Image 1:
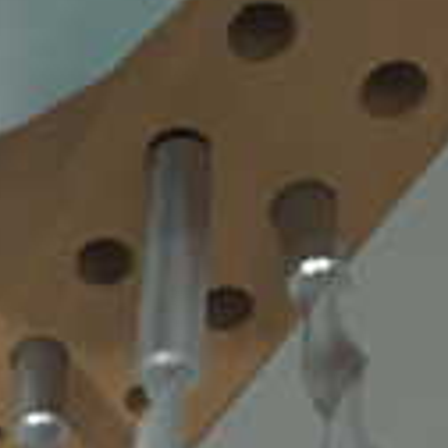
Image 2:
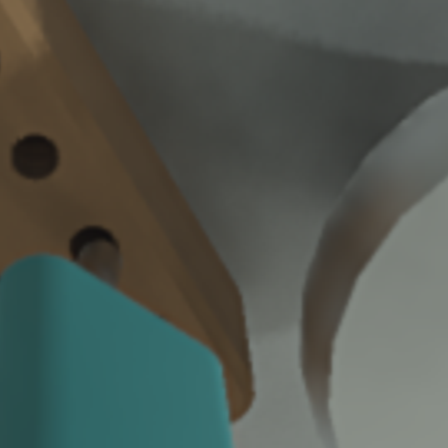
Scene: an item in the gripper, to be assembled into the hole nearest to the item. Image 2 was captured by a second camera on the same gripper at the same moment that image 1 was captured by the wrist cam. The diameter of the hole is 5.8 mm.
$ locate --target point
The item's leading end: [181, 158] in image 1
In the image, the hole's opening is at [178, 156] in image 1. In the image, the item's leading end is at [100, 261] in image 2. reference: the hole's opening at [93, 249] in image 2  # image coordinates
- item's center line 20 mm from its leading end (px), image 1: [172, 316]
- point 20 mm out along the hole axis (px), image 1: [194, 290]
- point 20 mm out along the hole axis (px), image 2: [88, 319]
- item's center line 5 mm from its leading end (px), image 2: [97, 272]
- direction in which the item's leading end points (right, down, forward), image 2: [0.10, -0.37, 0.92]
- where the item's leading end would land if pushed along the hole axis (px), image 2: [100, 254]
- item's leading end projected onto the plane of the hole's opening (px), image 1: [180, 145]
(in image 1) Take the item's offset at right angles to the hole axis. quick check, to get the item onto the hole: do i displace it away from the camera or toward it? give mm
away from the camera, 1.2 mm
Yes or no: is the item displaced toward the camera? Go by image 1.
Yes
